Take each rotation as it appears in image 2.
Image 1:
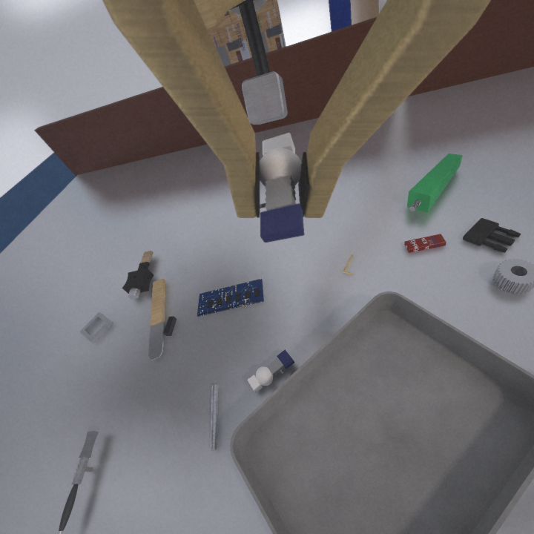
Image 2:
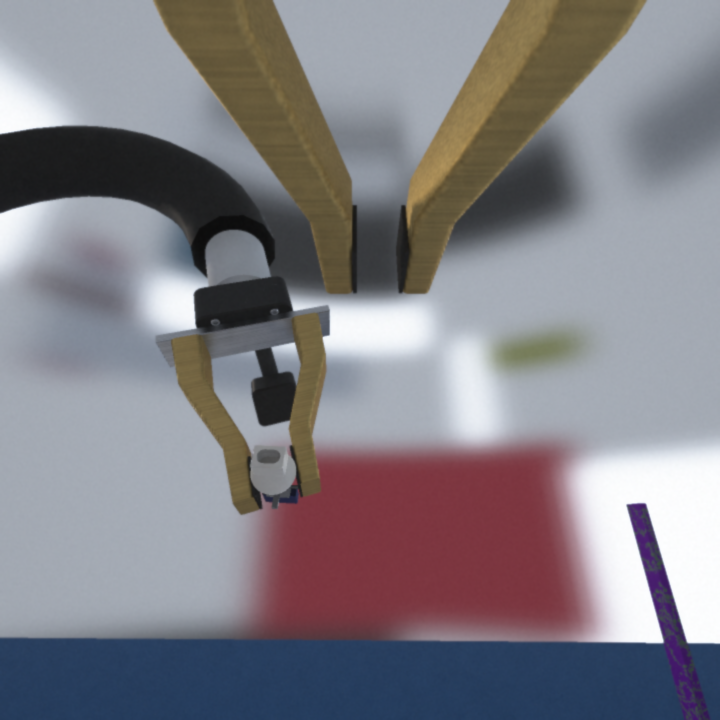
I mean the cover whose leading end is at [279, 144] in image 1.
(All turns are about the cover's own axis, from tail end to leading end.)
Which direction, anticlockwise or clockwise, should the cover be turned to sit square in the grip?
Anticlockwise
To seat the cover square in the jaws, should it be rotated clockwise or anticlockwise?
Anticlockwise
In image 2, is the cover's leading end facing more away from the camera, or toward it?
Toward
